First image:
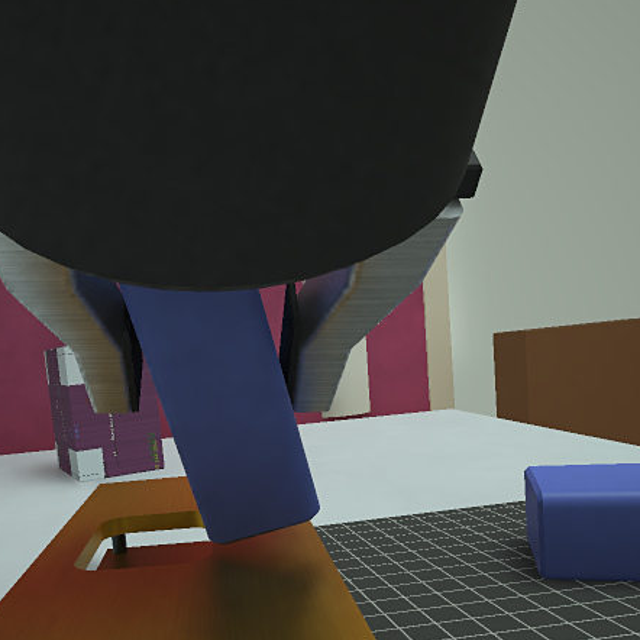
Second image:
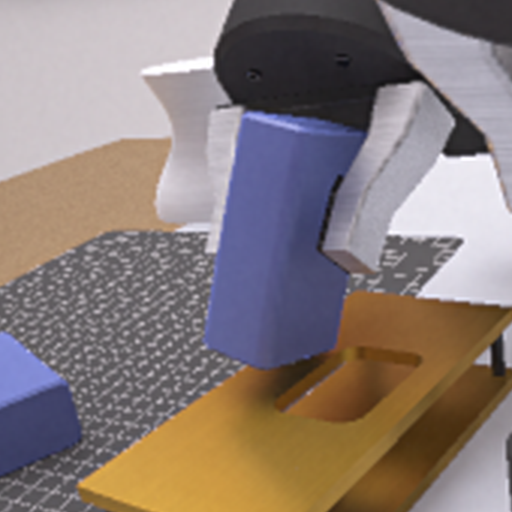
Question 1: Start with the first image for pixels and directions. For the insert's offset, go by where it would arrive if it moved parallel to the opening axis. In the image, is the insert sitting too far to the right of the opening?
Yes
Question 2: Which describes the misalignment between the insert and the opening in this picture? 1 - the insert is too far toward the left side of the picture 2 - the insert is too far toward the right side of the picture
2
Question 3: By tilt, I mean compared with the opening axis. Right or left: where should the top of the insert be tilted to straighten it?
right
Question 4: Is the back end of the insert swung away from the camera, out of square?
No
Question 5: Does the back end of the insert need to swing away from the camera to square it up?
Yes
